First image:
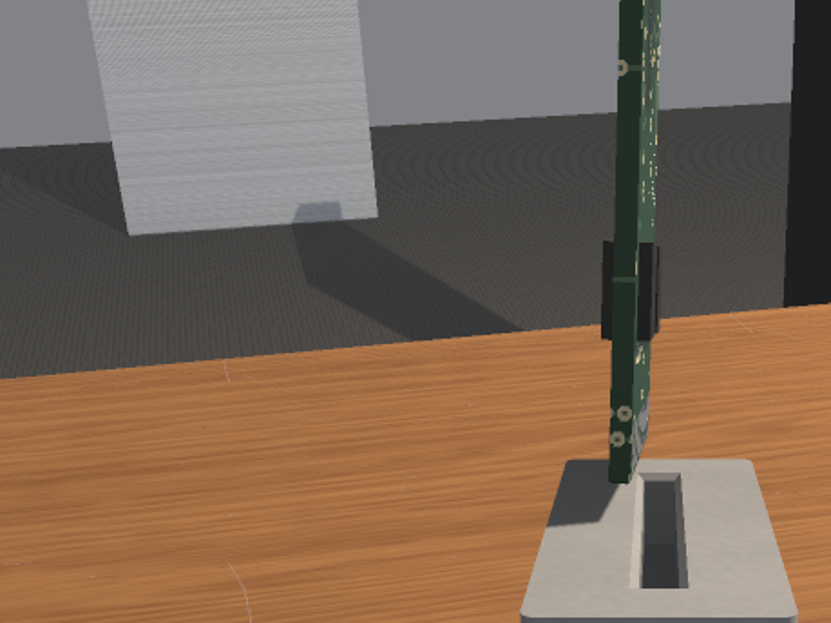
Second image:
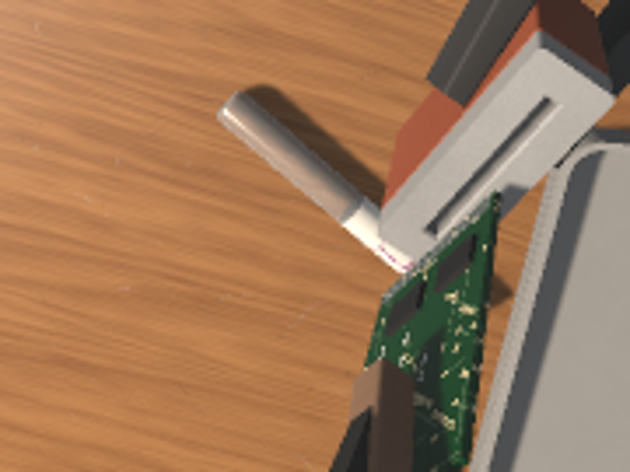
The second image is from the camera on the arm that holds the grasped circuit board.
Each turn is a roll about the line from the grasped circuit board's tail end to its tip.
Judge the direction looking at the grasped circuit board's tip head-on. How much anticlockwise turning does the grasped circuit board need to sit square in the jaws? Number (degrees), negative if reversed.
6
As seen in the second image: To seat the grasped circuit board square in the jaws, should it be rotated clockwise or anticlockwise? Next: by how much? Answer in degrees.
clockwise, 6°
